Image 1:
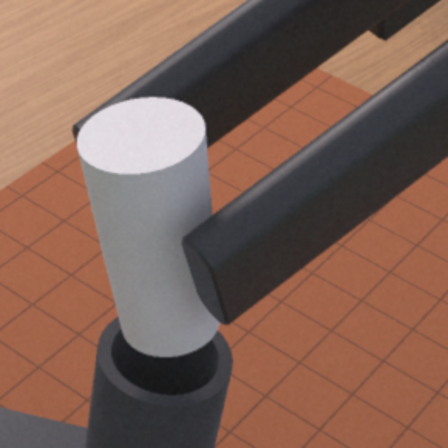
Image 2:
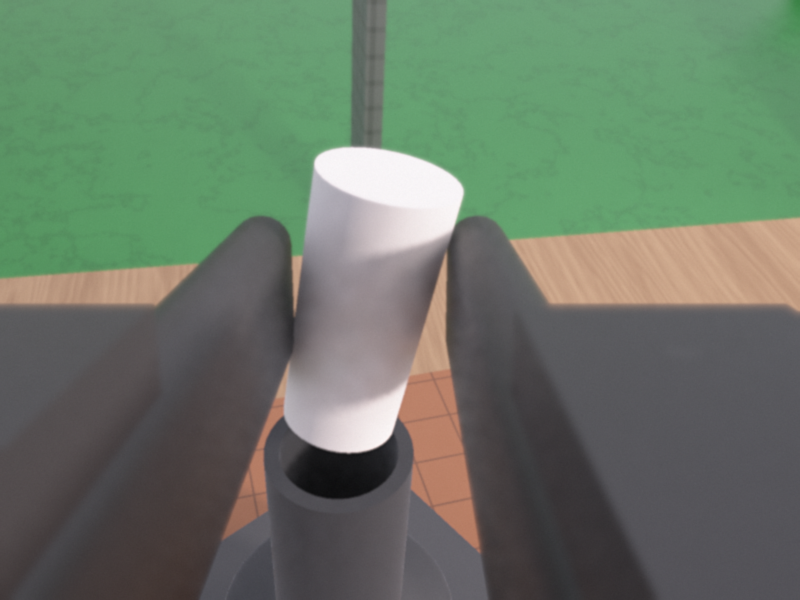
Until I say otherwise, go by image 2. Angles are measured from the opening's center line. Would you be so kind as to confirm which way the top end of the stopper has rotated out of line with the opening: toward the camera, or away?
Away

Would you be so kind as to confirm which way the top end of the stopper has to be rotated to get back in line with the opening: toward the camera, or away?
Toward

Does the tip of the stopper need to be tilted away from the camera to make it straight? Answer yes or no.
yes

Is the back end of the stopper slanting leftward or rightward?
It slants rightward.

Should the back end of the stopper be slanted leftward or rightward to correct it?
It should be slanted leftward.

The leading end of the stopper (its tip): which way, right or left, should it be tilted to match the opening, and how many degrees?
Right, 10°
